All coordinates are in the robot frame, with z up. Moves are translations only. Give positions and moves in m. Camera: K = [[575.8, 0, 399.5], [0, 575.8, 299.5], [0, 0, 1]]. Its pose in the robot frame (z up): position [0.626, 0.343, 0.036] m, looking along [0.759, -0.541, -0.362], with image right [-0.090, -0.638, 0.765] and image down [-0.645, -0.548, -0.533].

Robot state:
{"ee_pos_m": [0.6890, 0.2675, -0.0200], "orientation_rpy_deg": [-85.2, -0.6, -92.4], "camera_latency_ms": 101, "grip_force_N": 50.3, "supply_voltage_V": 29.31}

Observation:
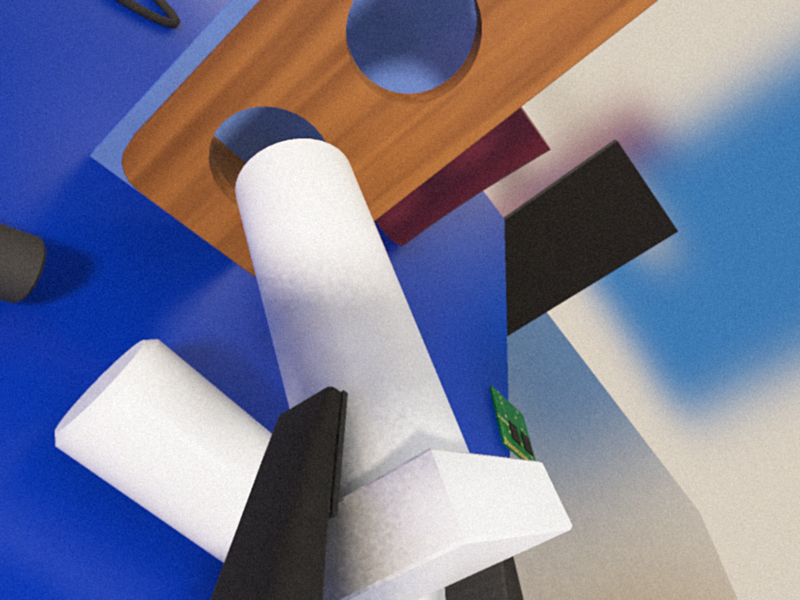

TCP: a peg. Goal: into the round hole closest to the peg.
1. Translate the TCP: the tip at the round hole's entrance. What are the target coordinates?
[0.6988, 0.2709, -0.0252]
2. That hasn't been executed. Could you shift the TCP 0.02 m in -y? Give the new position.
[0.6890, 0.2475, -0.0200]
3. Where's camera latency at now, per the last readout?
101 ms
